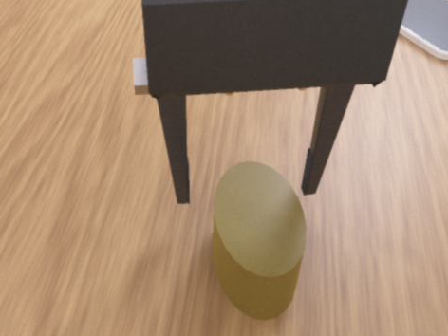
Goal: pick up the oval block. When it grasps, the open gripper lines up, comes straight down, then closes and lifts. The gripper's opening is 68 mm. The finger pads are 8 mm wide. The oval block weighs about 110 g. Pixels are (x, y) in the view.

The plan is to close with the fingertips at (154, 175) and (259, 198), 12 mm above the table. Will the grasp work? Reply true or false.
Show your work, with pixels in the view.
Way in: a finger hits the oval block at (261, 171).
Answer: false
